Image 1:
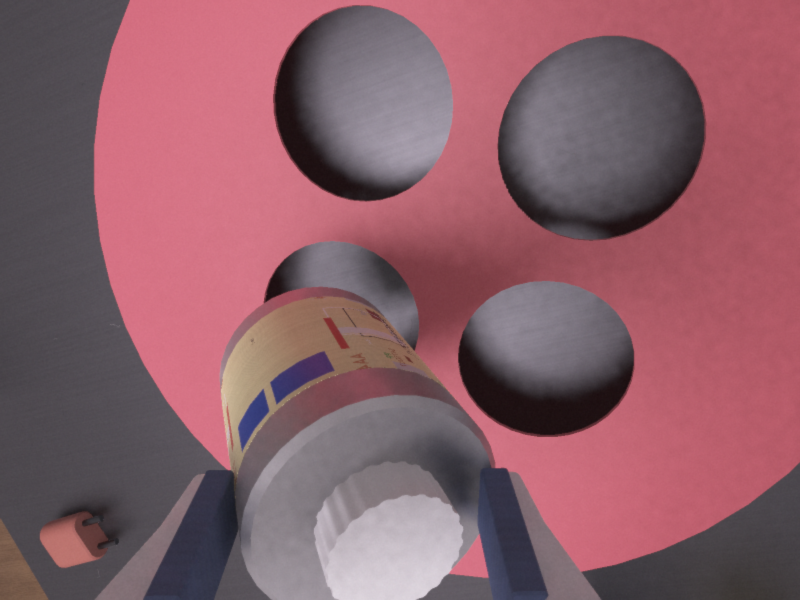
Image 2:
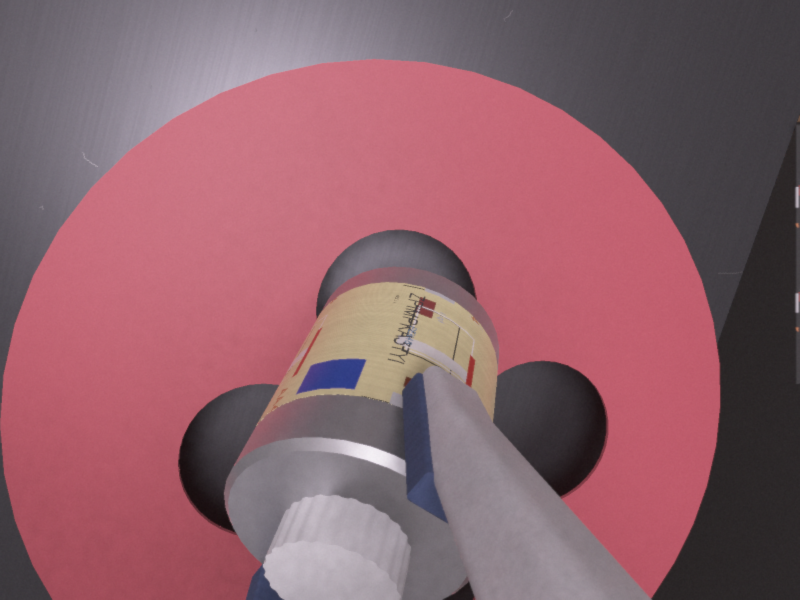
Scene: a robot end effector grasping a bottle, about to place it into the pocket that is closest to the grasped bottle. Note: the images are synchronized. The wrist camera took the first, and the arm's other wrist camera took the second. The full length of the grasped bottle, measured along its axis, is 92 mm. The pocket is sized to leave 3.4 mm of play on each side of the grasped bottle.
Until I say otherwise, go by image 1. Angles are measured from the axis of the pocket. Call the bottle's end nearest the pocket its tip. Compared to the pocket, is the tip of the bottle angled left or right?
Left.
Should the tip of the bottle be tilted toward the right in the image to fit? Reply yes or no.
yes
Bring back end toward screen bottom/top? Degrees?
Toward screen top, 1.7°
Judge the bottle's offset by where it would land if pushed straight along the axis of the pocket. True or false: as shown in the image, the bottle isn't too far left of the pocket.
True
